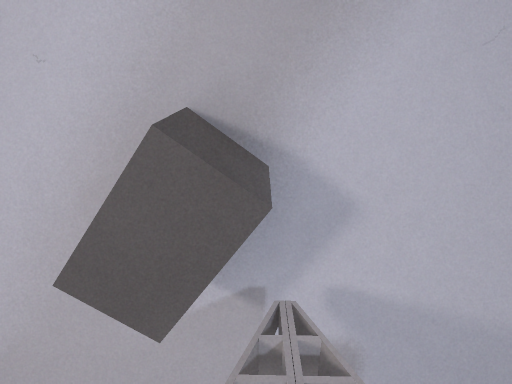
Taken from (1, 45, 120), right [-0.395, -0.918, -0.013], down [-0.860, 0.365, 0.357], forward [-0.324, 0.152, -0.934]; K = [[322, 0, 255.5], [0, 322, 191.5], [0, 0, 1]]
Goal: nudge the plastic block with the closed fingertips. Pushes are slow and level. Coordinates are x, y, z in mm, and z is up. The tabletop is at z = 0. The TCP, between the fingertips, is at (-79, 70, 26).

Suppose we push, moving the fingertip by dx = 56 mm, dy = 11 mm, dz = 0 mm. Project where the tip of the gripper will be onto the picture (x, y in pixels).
(186, 191)

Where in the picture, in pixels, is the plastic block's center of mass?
(174, 218)

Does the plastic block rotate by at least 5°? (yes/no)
yes

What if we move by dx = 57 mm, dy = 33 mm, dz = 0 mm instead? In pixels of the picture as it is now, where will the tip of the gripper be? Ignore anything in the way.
(126, 215)

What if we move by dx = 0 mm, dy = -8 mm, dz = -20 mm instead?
(298, 273)
